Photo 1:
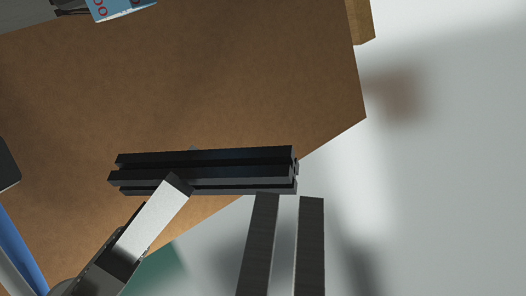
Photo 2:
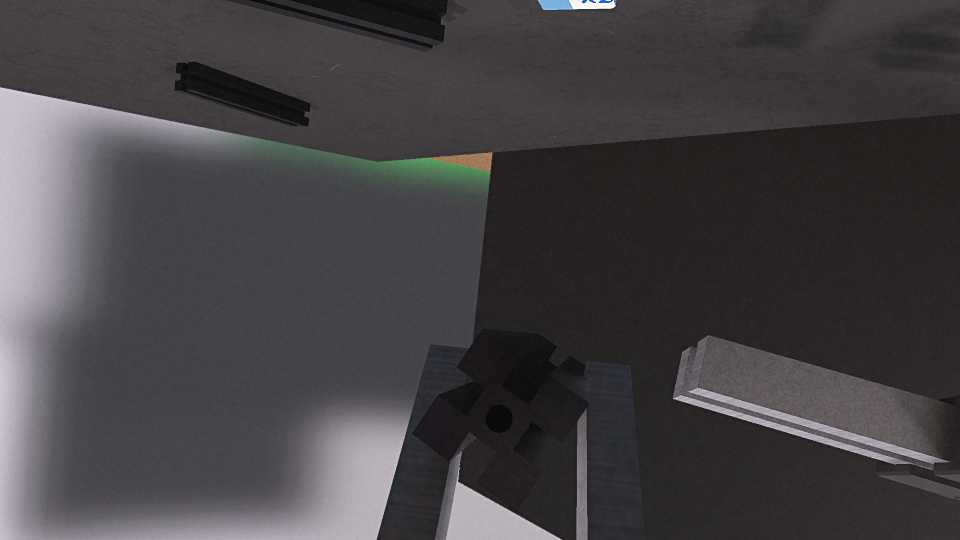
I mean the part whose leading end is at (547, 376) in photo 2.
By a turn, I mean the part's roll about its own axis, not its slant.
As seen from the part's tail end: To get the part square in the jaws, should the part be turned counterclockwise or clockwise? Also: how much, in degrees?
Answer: Counterclockwise, 29°

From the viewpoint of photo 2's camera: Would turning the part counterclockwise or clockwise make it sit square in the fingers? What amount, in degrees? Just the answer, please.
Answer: Counterclockwise, 29°

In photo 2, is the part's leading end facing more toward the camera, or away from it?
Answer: Away

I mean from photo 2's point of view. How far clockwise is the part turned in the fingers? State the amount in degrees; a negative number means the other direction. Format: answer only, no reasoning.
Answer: 29
